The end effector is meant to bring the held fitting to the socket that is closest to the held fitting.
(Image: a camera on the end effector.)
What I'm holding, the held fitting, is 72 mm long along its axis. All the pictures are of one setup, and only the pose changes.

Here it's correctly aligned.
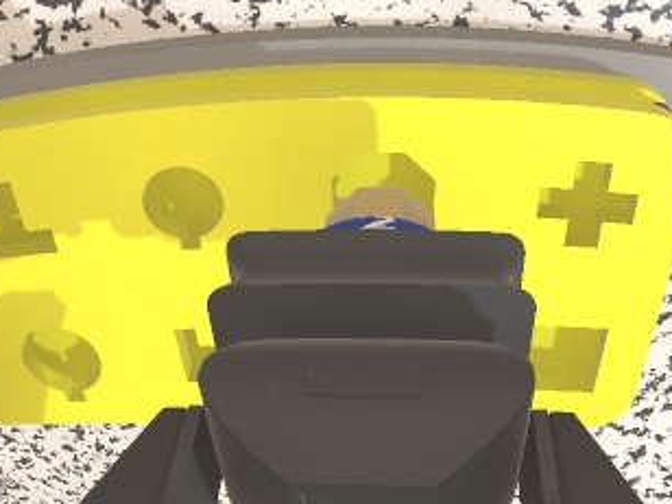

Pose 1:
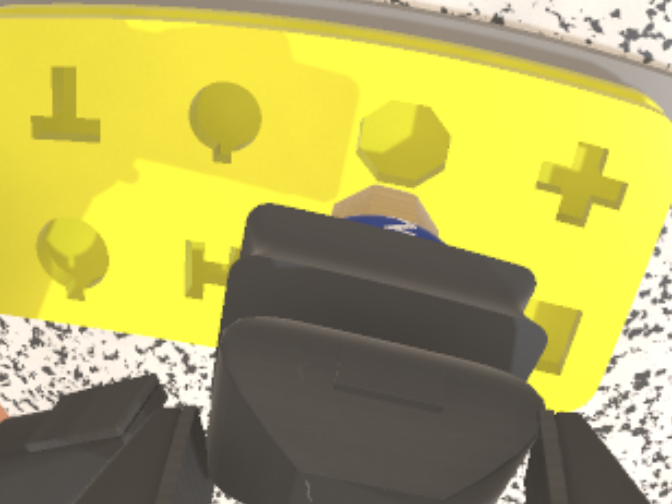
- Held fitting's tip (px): (381, 220)

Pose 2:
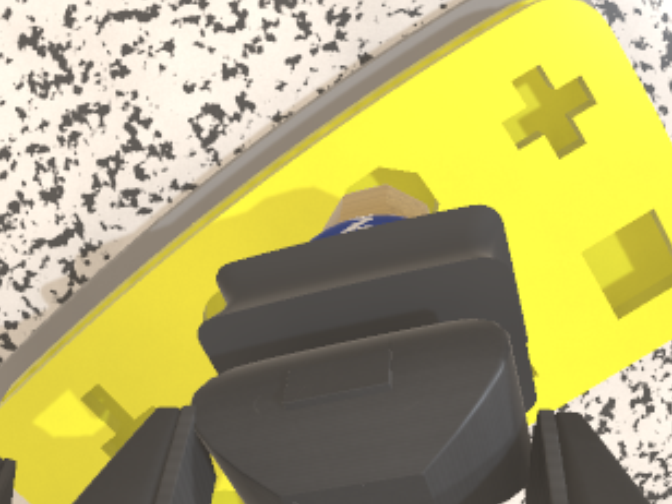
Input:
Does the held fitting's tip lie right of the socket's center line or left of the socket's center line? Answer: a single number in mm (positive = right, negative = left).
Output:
-3.3
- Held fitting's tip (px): (381, 220)

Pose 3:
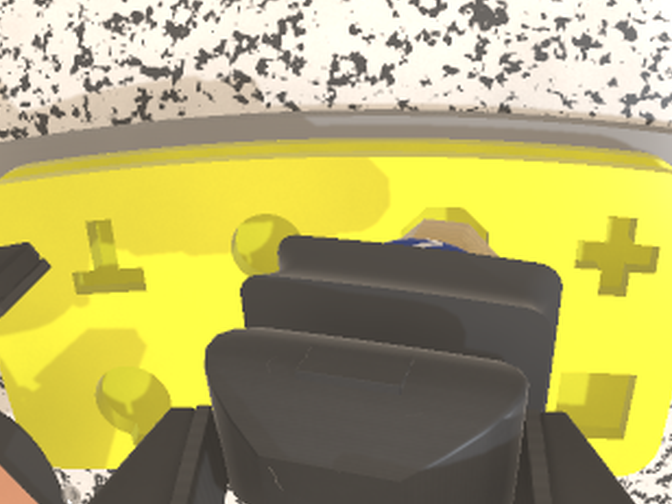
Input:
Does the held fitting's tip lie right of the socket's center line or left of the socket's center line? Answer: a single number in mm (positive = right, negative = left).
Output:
1.3
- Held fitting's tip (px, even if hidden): (451, 257)
